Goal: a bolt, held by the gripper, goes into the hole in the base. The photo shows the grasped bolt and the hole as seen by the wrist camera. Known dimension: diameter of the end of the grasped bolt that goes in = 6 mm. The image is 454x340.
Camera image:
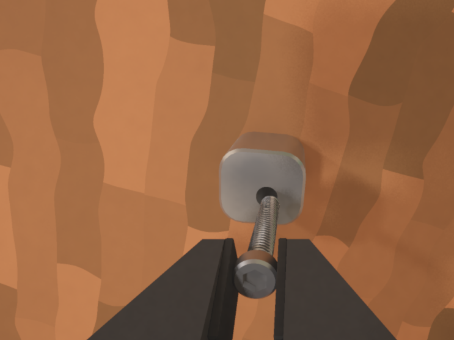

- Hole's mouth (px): (266, 197)
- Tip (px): (270, 204)
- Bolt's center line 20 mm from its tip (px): (264, 231)
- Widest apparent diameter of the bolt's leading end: 19 px
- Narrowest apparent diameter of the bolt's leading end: 17 px
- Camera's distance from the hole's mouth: 11.8 cm
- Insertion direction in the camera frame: [0.00, -0.42, 0.91]
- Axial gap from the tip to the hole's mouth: 6.3 mm
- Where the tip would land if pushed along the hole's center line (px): (271, 197)
